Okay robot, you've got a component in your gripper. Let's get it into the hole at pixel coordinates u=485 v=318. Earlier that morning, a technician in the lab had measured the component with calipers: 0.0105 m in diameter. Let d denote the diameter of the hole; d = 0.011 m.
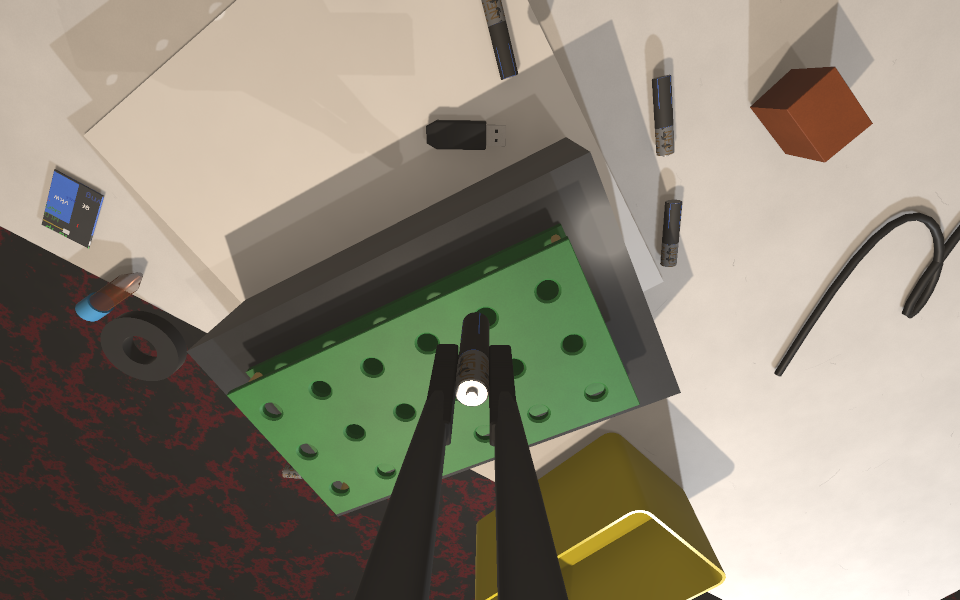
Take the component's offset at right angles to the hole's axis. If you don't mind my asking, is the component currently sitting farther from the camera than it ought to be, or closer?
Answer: closer
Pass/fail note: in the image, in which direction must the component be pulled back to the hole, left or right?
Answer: Right
